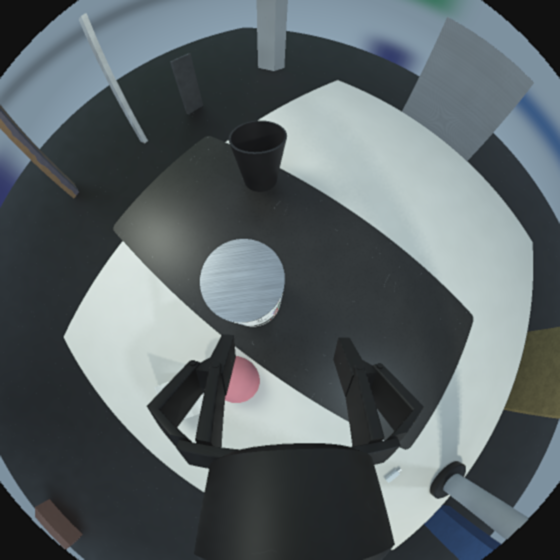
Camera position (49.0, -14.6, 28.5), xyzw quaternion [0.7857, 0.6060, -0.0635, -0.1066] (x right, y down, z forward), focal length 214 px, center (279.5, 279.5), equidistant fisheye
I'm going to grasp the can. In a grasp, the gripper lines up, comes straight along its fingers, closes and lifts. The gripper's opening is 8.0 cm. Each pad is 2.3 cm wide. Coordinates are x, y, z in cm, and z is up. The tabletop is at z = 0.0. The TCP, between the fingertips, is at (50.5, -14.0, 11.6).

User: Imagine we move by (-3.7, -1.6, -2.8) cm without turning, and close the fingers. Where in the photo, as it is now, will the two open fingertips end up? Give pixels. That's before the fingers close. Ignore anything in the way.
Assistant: (215, 310) and (300, 314)

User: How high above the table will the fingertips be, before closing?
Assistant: 8.8 cm

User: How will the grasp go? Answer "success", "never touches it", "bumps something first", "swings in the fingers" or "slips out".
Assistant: bumps something first
